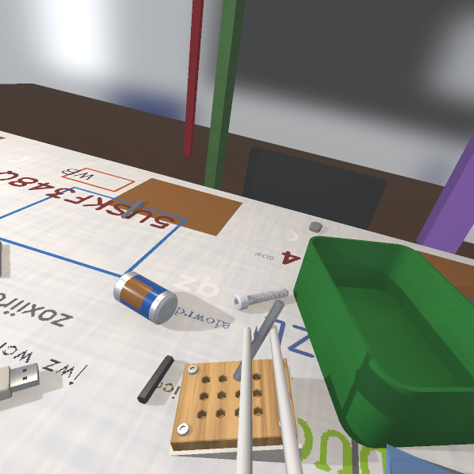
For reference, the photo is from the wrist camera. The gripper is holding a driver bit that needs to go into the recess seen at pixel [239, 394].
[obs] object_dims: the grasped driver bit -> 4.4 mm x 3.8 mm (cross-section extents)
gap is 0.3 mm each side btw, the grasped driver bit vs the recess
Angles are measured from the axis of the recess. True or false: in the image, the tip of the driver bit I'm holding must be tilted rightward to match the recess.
True
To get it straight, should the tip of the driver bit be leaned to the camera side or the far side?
Lean it 5° to the far side.
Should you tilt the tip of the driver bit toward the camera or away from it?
away
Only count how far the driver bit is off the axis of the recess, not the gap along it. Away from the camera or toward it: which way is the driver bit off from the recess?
toward
